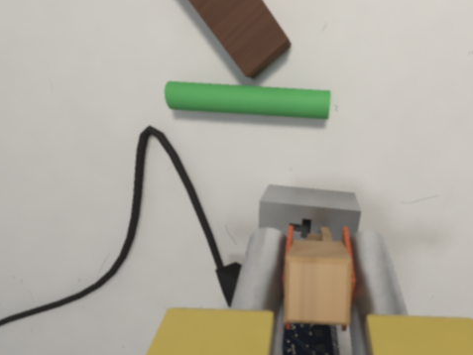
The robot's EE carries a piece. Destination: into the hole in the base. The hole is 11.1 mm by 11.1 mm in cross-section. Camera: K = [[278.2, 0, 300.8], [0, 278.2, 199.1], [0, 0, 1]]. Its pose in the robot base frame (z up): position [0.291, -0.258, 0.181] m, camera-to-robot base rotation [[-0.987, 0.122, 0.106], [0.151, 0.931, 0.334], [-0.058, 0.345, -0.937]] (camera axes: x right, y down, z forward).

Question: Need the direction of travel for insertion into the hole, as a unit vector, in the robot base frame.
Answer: [0.00, 0.00, -1.00]
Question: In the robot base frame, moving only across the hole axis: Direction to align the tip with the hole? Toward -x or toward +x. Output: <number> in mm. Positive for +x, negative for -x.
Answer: 9.0
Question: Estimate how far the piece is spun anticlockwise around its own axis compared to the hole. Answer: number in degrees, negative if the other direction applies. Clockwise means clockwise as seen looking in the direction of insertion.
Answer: 4
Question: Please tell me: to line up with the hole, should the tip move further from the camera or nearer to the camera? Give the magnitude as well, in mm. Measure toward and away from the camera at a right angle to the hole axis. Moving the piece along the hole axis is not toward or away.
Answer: nearer, 0.6 mm
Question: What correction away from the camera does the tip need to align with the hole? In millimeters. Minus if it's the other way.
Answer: -0.6
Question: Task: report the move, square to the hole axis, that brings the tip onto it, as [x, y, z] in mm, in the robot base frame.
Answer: [9.0, -2.5, 0.0]
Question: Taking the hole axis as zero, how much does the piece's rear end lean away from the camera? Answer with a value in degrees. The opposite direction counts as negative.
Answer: -20
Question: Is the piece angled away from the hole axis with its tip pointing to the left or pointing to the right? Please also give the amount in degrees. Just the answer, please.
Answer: right, 1 degree
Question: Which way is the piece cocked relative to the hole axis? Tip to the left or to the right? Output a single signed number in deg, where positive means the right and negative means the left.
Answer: 1
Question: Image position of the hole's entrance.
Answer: (299, 228)
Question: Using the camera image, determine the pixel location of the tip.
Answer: (317, 236)
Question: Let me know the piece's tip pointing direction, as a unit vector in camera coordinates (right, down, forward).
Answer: [0.06, -0.01, 1.00]
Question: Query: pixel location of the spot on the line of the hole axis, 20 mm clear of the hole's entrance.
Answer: (297, 248)
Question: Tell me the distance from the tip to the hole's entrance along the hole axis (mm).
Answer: 6.3 mm
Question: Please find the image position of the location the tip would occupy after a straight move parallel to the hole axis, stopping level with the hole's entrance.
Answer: (317, 231)
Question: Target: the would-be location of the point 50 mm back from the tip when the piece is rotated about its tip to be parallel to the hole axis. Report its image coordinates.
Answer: (317, 309)
